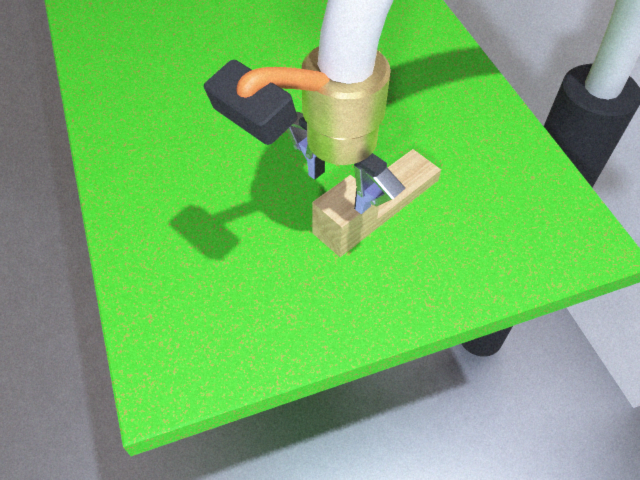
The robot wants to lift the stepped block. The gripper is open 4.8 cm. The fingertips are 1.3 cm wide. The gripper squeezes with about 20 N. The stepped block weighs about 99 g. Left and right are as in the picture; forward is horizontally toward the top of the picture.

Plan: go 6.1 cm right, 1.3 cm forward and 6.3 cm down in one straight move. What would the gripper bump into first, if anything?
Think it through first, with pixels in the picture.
Path of the gripper's tip: (339, 190) to (397, 221)
Height above the table: 7.2 cm to 0.9 cm
After 3.2 cm, a finger hits the stepped block at (338, 191).
Answer: The stepped block
